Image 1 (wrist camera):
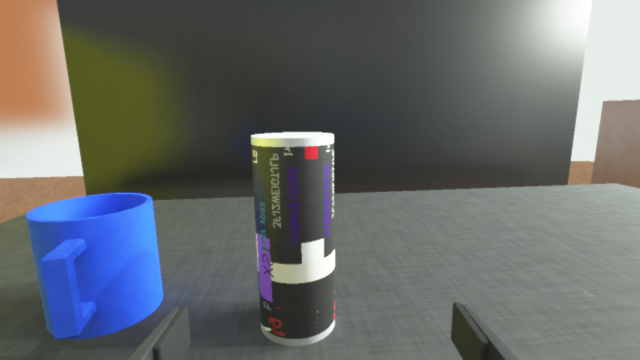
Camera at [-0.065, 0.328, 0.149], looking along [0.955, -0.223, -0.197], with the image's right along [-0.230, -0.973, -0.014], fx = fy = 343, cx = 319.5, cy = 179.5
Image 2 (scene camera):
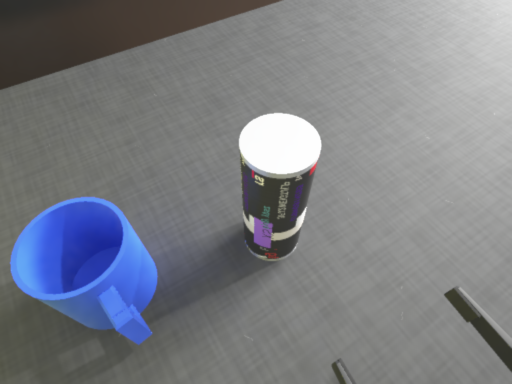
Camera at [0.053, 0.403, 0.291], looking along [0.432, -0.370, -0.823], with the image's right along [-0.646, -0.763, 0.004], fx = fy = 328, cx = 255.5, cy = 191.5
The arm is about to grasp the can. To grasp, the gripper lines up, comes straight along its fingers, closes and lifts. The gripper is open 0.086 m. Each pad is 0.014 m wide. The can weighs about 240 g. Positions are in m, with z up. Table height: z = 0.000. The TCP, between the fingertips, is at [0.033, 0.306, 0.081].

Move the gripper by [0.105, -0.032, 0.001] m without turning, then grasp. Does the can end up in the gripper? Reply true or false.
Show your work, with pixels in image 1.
Open fingertips: [264, 218] and [398, 216]
Their height above the table: 0.082 m
Way in: a finger hits the can at [262, 230].
Answer: false
